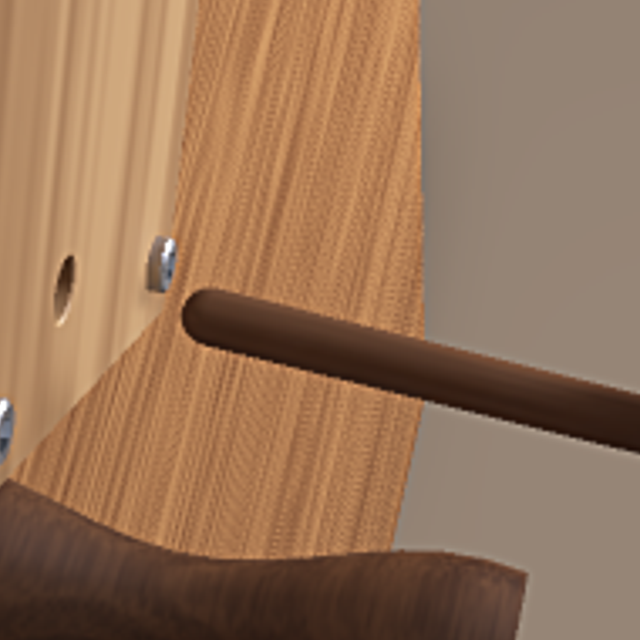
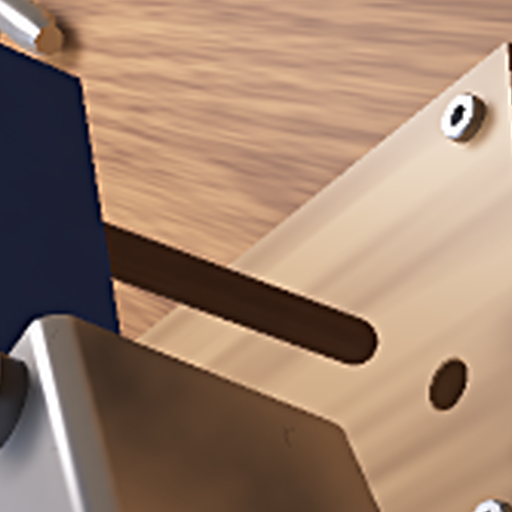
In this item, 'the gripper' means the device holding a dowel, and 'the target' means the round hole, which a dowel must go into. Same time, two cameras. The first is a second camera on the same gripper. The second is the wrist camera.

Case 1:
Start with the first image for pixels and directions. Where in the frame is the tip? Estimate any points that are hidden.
[182, 309]
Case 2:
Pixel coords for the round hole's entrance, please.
[64, 290]
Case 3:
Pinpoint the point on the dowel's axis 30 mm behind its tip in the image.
[611, 417]
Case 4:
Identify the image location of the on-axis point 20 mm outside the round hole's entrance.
[359, 349]
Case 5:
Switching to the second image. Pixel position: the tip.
[372, 348]
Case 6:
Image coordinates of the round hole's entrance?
[448, 384]
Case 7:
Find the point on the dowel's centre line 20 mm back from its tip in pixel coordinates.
[174, 274]
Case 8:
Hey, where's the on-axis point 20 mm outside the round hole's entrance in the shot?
[251, 304]
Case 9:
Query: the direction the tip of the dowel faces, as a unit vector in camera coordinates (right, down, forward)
[0.88, 0.31, 0.35]
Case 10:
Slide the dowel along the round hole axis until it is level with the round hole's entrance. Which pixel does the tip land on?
[447, 378]
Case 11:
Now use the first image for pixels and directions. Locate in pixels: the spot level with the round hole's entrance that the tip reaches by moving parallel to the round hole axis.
[67, 287]
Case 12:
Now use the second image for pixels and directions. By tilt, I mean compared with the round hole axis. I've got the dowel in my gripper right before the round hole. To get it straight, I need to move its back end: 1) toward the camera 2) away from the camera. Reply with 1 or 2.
2
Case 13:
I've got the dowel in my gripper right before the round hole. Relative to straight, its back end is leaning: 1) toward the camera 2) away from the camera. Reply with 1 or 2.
1
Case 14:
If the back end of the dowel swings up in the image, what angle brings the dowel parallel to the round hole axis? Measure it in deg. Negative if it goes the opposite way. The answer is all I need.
1.4
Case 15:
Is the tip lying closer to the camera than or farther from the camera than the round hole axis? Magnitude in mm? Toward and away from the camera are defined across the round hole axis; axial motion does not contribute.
farther, 0.4 mm
